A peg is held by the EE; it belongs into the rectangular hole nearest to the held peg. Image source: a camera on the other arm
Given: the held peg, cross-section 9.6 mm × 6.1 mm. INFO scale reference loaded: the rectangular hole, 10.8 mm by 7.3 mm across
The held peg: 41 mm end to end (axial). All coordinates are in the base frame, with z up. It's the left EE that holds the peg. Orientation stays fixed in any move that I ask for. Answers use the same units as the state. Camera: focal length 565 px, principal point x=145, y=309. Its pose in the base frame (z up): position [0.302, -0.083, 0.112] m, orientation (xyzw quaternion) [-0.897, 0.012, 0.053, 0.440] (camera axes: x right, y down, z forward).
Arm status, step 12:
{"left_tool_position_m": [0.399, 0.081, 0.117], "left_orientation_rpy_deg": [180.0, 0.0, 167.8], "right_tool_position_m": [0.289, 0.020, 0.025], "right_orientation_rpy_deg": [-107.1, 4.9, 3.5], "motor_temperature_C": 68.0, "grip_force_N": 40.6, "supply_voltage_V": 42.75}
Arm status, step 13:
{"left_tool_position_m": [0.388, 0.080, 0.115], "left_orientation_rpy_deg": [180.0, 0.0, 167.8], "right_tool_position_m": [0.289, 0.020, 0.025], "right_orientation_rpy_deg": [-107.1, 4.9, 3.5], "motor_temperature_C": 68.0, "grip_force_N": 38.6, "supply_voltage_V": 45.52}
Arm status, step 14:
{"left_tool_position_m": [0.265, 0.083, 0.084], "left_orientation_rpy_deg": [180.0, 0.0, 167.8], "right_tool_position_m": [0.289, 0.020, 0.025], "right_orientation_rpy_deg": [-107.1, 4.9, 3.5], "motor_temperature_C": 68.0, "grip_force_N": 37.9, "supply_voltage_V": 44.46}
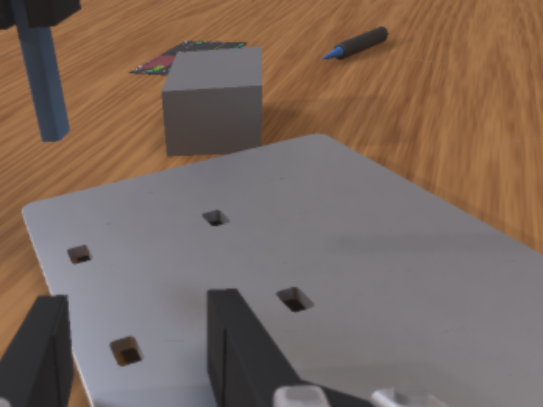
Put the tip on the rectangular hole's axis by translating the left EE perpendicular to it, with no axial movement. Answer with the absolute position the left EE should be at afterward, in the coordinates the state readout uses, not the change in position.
[0.265, 0.080, 0.084]
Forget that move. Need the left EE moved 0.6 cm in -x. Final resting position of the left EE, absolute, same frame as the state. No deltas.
[0.259, 0.083, 0.084]
